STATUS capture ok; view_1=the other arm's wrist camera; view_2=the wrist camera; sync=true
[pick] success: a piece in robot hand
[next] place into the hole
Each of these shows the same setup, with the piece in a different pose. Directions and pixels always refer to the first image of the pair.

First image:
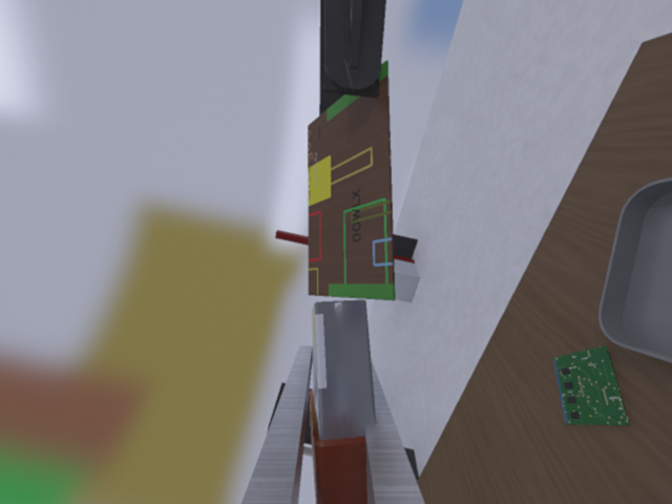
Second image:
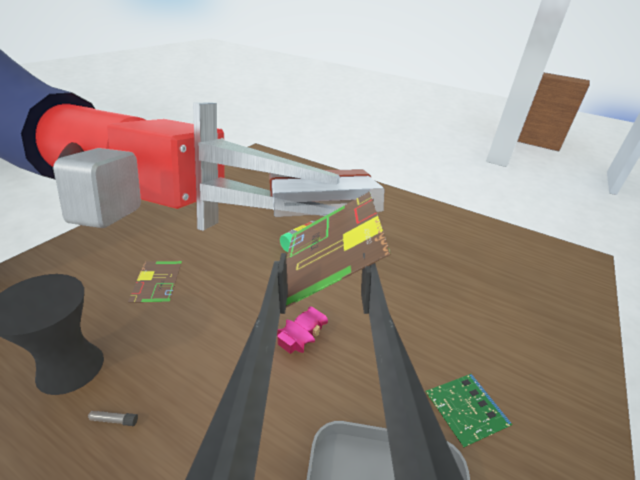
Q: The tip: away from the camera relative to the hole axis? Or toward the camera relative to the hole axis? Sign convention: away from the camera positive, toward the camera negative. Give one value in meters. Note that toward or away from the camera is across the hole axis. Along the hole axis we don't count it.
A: 0.0003

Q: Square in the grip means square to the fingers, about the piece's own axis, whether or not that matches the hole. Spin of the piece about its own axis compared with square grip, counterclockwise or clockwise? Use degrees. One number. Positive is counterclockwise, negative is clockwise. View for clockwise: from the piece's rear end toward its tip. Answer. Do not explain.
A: 31

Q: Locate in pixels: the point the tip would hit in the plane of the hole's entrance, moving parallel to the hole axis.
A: (344, 308)

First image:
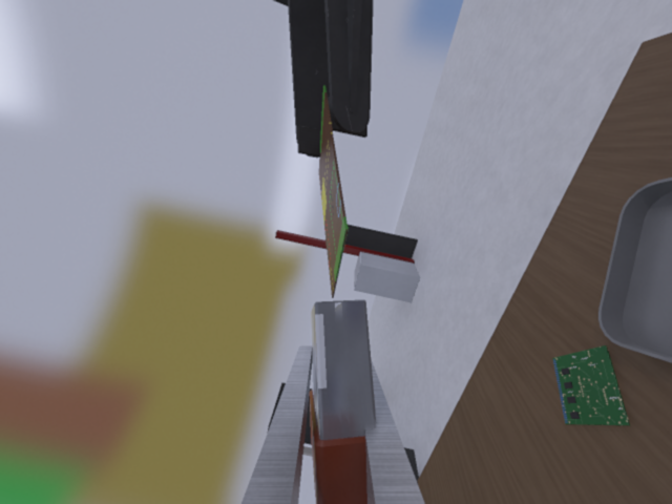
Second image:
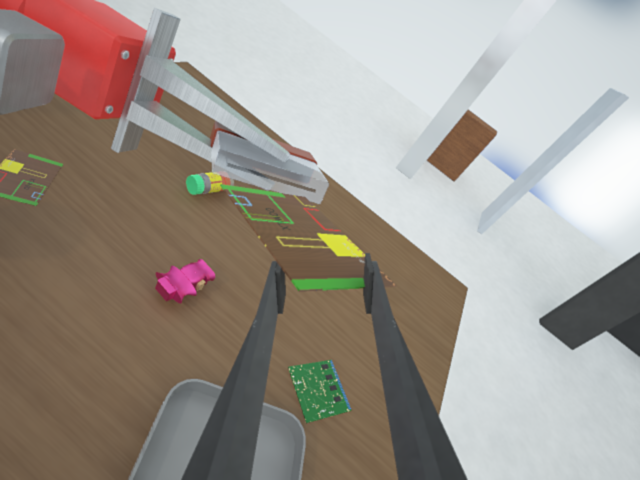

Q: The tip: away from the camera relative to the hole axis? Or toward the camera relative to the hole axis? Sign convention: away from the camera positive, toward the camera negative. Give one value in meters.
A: -0.0052

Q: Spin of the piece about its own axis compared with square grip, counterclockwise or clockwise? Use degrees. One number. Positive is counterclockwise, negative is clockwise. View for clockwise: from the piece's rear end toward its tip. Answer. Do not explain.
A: -26

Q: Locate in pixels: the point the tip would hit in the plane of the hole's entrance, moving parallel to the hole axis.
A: (340, 307)
